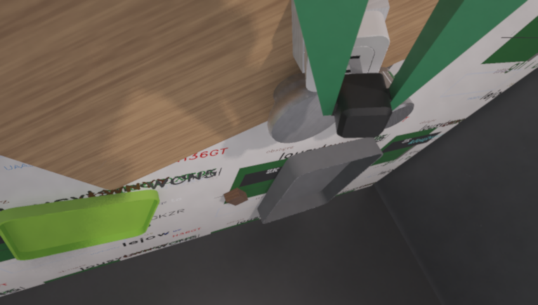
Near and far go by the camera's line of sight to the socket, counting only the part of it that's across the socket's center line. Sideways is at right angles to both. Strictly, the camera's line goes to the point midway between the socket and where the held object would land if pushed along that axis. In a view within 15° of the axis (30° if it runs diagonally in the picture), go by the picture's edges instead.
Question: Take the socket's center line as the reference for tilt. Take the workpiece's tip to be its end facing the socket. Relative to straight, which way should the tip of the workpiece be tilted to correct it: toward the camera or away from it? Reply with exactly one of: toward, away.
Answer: toward

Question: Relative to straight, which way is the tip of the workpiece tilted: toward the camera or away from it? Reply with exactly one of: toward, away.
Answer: away
